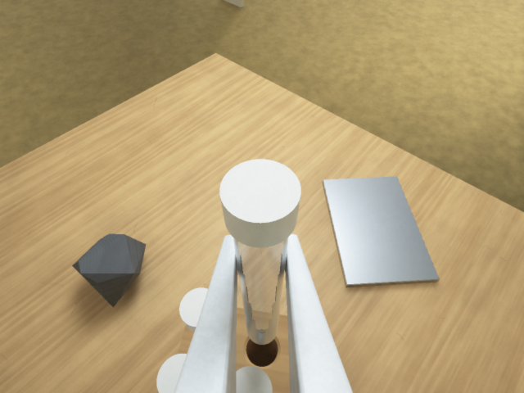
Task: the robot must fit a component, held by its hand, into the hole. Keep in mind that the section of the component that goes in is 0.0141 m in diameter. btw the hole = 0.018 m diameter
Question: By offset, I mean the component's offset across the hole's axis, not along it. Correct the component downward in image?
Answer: No
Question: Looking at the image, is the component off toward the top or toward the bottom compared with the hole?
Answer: It's off toward the bottom of the image.
